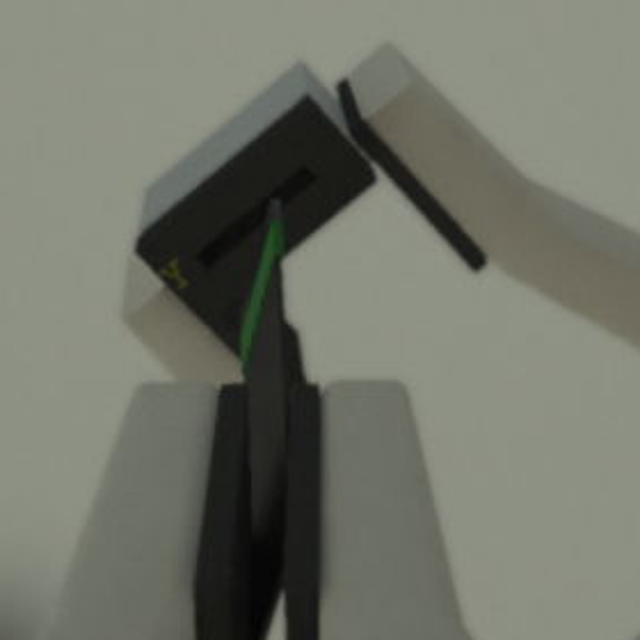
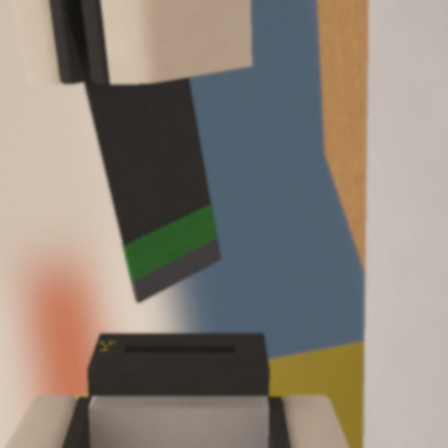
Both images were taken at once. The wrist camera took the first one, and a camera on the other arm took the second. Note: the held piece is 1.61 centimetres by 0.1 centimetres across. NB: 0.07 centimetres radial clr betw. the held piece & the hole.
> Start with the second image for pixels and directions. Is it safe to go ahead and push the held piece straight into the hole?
No. Swing the held piece's rear end 9 deg right and 10 deg to the far side, pivoting on its tip. Roll it 37 deg clockwise, as seen from its rear end. Then push it straight in.

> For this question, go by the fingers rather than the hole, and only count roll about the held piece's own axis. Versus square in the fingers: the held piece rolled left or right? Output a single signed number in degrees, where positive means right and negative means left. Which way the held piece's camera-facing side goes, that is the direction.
-14
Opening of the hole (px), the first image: (256, 217)
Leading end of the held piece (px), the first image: (260, 257)
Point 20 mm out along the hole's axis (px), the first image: (259, 287)
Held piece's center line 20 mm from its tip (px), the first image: (264, 382)
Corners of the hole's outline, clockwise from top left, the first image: (194, 256), (305, 164), (318, 179), (208, 269)
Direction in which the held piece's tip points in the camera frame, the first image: [-0.08, -0.45, 0.89]
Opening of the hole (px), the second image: (180, 348)
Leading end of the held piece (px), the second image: (179, 279)
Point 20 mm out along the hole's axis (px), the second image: (178, 228)
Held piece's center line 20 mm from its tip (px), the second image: (155, 161)
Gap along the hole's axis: 11.8 mm
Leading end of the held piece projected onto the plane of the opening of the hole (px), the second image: (180, 349)
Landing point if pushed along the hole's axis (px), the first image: (258, 218)
